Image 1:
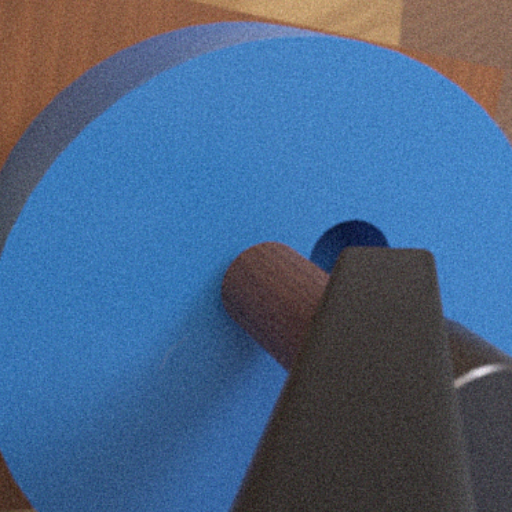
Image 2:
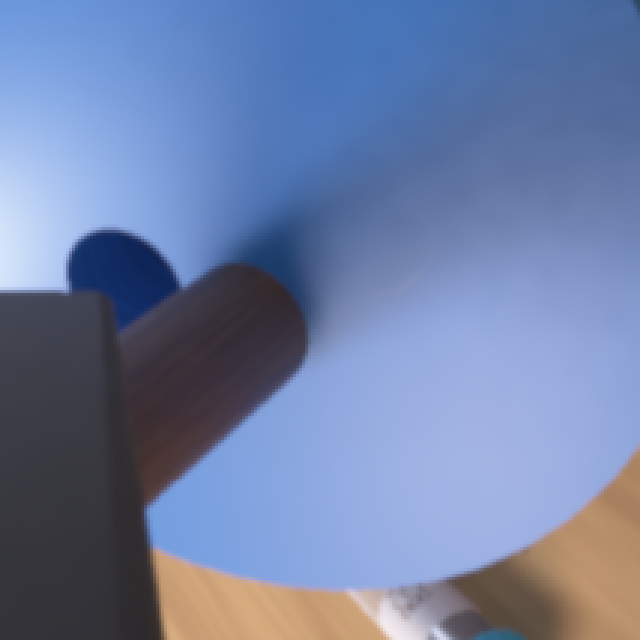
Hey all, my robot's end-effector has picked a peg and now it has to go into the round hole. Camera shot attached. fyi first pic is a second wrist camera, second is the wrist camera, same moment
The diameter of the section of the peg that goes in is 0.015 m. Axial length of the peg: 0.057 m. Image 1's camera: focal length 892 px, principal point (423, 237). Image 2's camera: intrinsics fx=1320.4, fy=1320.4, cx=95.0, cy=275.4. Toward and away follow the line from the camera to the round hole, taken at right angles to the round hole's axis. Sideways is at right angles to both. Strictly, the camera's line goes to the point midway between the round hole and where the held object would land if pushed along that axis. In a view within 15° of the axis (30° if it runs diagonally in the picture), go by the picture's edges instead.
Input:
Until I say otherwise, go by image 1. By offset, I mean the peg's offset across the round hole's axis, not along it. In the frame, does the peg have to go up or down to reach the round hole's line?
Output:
It has to go up in the frame.
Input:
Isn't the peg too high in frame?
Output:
No
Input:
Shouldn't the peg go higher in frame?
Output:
Yes
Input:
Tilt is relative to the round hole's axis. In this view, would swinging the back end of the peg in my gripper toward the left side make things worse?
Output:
No
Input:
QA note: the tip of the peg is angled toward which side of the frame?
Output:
Left
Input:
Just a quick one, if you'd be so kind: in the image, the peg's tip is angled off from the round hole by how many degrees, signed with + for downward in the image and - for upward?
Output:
-5°
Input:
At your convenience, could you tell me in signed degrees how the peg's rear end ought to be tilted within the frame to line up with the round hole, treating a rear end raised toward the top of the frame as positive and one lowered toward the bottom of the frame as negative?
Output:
+5°
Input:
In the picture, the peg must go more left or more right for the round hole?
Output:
More right
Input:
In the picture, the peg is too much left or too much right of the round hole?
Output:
Too much left
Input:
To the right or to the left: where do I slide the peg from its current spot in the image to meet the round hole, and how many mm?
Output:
To the right, 16 mm
